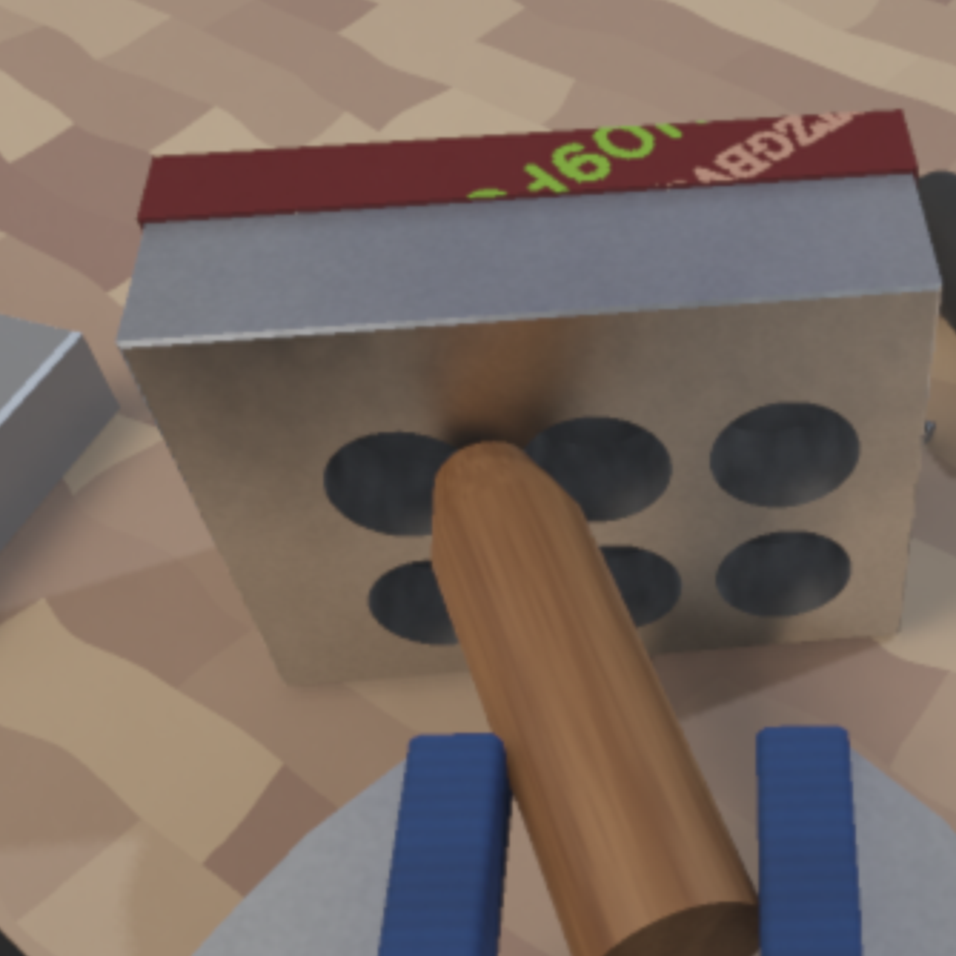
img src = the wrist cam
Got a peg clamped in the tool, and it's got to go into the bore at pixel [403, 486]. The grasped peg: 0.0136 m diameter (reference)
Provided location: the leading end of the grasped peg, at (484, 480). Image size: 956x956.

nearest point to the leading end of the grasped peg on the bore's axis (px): (402, 498)
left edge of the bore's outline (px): (322, 481)
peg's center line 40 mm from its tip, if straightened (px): (475, 885)
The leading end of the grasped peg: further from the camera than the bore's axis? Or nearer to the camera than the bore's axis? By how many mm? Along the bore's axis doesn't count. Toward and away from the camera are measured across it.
nearer, 3.1 mm
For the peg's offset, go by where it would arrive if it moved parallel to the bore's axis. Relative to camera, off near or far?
Near
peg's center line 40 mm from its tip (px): (630, 841)
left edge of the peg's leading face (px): (434, 486)
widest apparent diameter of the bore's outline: 159 px
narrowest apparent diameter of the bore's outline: 104 px
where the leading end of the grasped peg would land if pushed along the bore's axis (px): (484, 468)
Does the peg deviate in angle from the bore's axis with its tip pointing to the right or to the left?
left
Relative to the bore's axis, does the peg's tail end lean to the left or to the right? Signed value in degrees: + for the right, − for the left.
16
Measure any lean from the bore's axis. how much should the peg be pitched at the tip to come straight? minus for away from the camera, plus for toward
+5°
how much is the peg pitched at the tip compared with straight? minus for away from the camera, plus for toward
-5°
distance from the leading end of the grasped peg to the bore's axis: 7.7 mm
